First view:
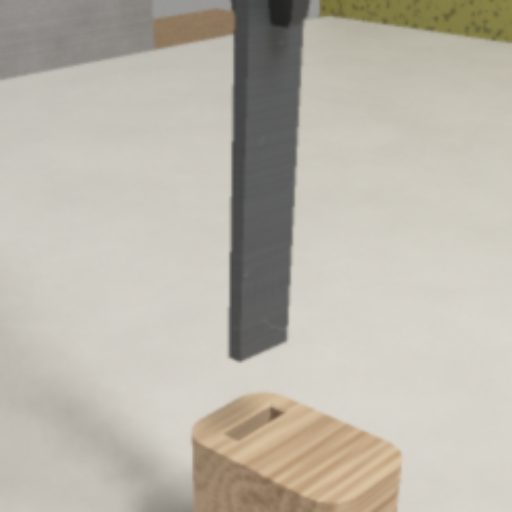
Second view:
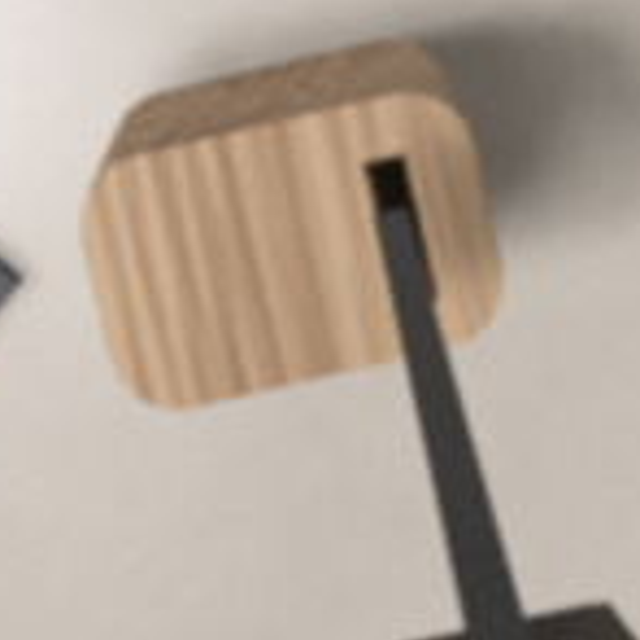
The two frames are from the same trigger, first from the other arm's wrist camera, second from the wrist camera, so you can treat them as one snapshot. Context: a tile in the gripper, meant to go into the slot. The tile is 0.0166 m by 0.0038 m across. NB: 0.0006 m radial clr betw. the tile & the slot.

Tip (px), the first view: (258, 349)
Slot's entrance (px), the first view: (254, 421)
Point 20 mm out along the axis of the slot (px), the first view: (255, 348)
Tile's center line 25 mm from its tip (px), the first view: (261, 247)
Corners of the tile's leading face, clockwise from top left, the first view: (227, 358), (275, 337), (287, 342), (240, 363)
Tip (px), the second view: (405, 285)
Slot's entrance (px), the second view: (402, 232)
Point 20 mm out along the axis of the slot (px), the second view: (414, 283)
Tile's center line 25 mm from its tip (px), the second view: (428, 378)
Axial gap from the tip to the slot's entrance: 20.1 mm
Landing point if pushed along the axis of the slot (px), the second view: (394, 234)
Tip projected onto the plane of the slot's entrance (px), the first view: (257, 423)
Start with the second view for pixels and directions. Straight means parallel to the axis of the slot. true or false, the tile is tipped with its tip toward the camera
true
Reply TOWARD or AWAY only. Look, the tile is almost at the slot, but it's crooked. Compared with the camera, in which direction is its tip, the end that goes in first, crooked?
TOWARD
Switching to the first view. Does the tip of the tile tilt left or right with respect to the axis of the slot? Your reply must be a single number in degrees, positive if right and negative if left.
-1
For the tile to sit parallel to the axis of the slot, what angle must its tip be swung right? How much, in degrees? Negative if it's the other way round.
1
